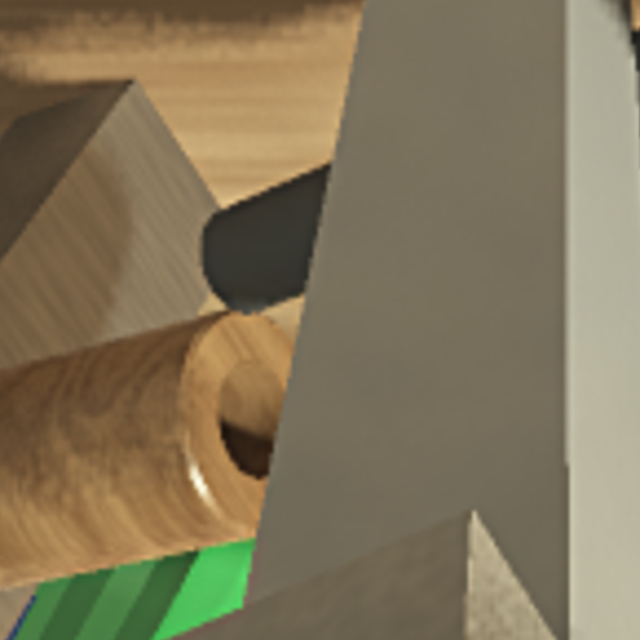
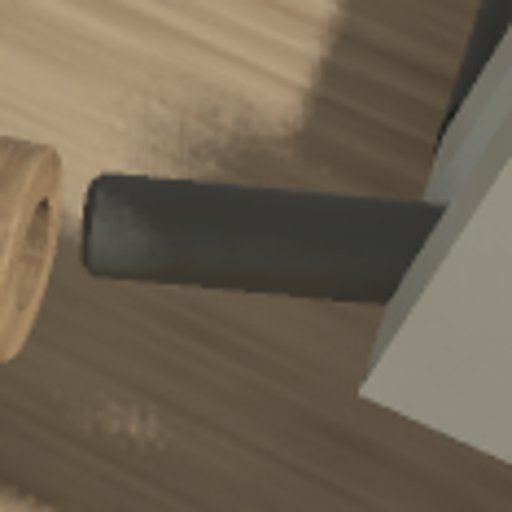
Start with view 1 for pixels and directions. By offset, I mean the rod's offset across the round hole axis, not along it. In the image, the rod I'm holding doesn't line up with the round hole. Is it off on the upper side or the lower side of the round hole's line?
upper
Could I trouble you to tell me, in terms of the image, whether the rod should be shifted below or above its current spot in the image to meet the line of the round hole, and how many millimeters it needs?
Below, 10.9 mm
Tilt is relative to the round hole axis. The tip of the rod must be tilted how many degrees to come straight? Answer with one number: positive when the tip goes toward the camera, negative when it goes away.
+6.2°
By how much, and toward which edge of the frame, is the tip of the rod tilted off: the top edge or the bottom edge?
4.7° toward the bottom edge
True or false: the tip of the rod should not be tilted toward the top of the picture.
False
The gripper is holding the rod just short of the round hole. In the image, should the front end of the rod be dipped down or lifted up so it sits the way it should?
up
